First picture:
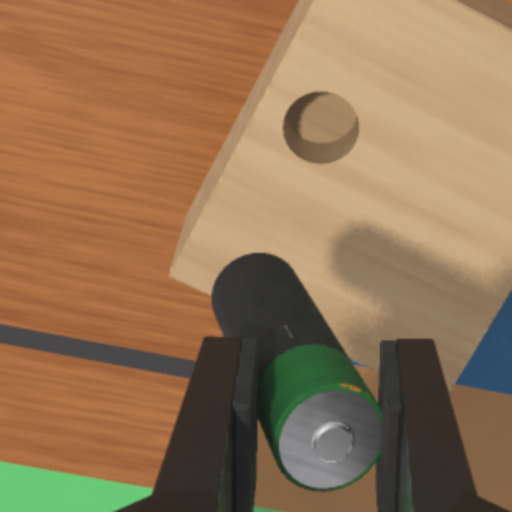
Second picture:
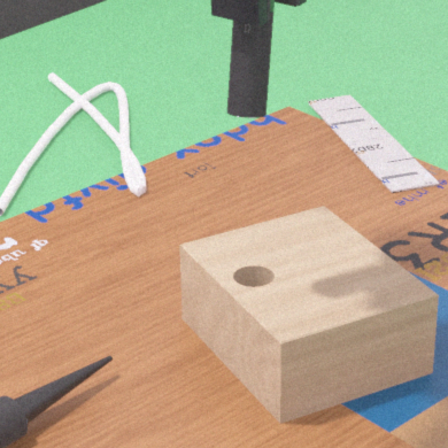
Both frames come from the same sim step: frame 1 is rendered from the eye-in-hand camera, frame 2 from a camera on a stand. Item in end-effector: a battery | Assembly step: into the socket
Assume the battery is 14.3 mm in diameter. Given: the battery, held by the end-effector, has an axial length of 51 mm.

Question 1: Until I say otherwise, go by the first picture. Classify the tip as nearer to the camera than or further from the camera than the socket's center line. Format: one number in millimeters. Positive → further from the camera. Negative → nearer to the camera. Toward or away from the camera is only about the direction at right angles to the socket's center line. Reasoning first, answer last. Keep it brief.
The first picture: tip at (255, 294), socket at (321, 128)
The second picture: tip at (246, 114), socket at (253, 276)
Let g be the gap along the axis, d the offset away from the first picture's camera, and s the offset to the right in the first picture
s ≈ -9.3 mm
In the first picture it looks 26.7 mm out along the axis: 0.31 g + 0.95 d + 0.05 s = 26.7
In the second picture it looks 58.3 mm out along the axis: 0.86 g - 0.32 d + 0.4 s = 58.3
Solving: g = 73.8 mm, d = 4.5 mm
Final answer: 4.5
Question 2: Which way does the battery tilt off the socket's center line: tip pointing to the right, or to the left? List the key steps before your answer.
Tip at (255, 294)
50 mm back along its center line: (331, 439)
If it were straight, that would be at (231, 474)
The difference has a component of 96.4 px to the right
At about 8.25 px/mm, that's 96.4 / 8.25 = 11.7 mm
Its back end leans asin(11.7 / 50) = 14° that way, so its tip points to the left
Final answer: Left
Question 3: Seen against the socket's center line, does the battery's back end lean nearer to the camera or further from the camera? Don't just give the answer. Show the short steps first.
Tip at (255, 294)
50 mm back along its center line: (331, 439)
If it were straight, that would be at (231, 474)
The difference has a component of 33.6 px nearer to the camera
At about 7.22 px/mm, that's 33.6 / 7.22 = 4.7 mm
Its back end leans asin(4.7 / 50) = 5° that way, so its tip points further from the camera
Final answer: Nearer
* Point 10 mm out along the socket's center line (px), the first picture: (320, 143)
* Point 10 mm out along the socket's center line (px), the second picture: (253, 254)
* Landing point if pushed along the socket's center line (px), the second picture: (247, 289)
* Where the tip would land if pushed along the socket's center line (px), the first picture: (275, 144)
